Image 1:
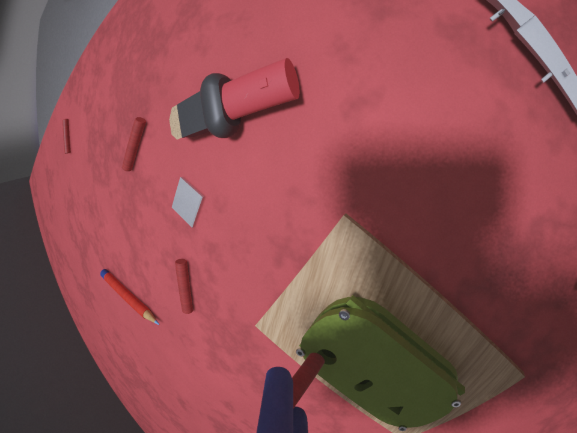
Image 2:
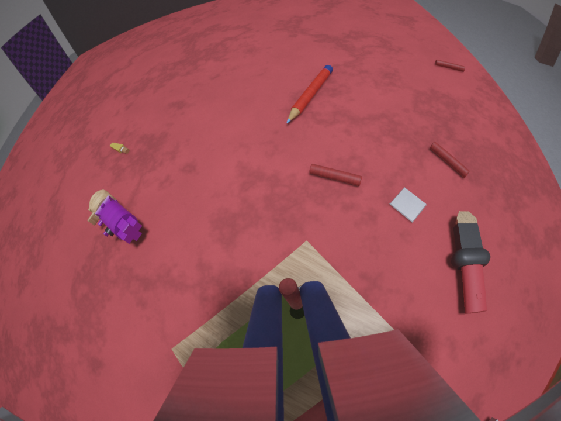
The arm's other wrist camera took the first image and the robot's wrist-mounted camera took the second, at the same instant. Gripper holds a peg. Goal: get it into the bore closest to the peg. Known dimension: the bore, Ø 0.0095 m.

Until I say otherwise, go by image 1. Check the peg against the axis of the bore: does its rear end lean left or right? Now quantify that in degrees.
Left, 2 degrees
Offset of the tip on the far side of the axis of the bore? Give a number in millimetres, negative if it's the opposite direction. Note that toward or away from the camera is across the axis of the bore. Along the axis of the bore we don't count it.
3
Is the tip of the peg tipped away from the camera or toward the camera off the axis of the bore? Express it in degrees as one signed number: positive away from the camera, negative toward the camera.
-2
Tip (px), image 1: (317, 358)
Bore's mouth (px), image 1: (326, 357)
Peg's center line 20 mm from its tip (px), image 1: (295, 388)
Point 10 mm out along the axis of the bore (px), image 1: (317, 372)
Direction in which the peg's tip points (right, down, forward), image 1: [0.50, -0.26, 0.82]
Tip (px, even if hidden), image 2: (296, 302)
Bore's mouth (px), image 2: (297, 310)
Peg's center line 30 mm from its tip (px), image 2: (290, 291)
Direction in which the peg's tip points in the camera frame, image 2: [0.15, 0.50, 0.85]
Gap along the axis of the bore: 1 mm
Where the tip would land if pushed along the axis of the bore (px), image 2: (296, 303)
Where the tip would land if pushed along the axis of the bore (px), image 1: (317, 357)
